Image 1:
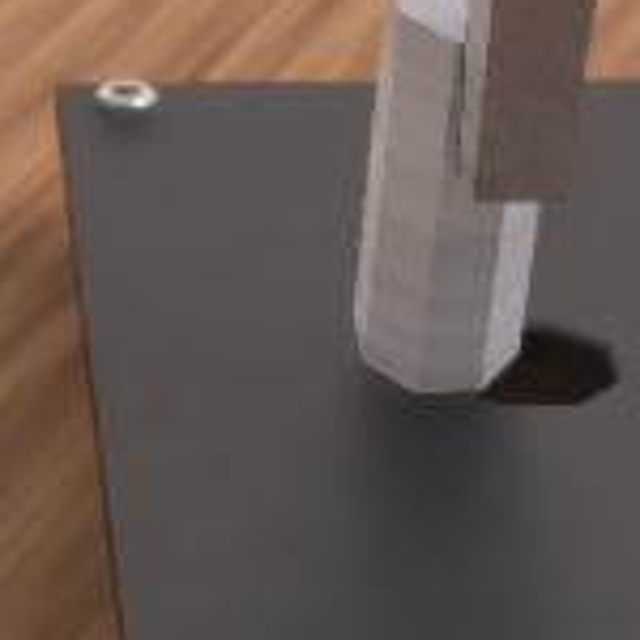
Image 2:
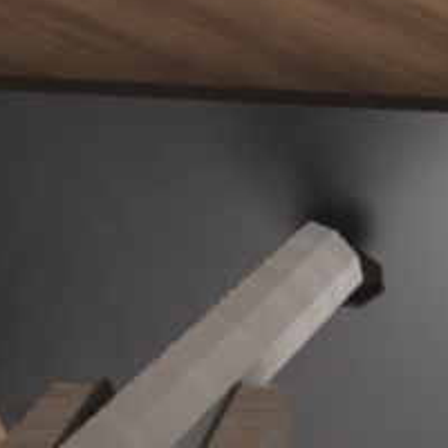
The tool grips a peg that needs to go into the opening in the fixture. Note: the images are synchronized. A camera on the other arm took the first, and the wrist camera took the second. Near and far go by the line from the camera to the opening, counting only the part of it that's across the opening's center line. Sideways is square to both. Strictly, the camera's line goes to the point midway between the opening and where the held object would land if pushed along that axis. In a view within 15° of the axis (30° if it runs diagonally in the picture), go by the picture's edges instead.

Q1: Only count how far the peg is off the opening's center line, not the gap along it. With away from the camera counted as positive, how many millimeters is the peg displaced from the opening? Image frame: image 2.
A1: -6 mm
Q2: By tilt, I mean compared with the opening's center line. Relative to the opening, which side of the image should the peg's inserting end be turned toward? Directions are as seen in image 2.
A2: Left
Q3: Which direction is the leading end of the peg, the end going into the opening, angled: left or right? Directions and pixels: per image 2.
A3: right
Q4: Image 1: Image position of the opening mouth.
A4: (526, 362)
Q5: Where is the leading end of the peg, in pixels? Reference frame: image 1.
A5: (435, 333)
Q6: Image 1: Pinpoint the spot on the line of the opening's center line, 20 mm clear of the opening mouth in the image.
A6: (540, 105)
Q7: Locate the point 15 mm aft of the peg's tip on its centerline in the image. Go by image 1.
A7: (453, 184)
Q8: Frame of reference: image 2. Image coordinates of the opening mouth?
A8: (338, 275)
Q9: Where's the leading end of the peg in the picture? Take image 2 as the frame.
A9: (329, 255)
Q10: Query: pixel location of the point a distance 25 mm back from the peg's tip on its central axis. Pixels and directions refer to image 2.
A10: (162, 420)
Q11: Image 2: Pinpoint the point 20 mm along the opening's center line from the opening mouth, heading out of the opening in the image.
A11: (272, 412)
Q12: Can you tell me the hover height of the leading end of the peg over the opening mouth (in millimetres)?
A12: 2 mm
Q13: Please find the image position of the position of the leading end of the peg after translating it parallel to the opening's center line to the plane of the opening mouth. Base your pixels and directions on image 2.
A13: (335, 243)
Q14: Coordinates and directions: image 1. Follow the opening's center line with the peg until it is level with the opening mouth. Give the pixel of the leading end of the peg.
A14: (434, 361)
